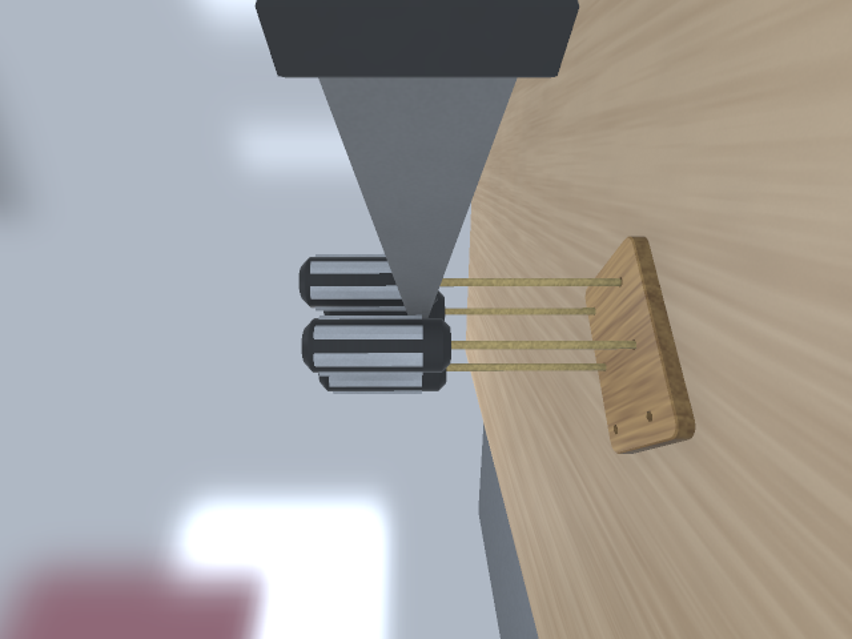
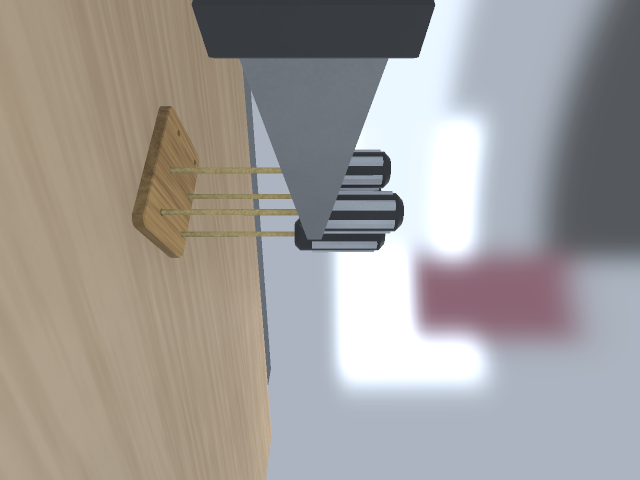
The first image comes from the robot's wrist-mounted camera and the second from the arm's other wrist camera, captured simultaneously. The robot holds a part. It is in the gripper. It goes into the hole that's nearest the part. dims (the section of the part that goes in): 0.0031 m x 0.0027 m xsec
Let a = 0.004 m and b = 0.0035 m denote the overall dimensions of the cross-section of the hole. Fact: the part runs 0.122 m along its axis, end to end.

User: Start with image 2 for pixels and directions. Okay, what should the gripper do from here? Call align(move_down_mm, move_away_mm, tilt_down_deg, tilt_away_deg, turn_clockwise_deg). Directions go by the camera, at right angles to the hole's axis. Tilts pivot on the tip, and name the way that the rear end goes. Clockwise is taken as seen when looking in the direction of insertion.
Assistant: align(0.0, 0.0, 0, 0, 0)
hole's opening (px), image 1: [620, 282]
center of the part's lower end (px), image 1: [619, 282]
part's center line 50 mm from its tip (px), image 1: [490, 282]
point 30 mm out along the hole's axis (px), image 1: [542, 282]
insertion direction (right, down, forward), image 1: [1.00, 0.00, 0.01]
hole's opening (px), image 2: [161, 212]
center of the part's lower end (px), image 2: [162, 212]
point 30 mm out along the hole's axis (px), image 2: [220, 212]
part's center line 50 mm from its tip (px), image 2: [259, 212]
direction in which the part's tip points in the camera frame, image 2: [-1.00, 0.00, -0.01]
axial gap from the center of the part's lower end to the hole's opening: 0.2 mm
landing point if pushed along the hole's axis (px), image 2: [161, 212]
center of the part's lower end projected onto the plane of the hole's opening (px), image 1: [620, 282]
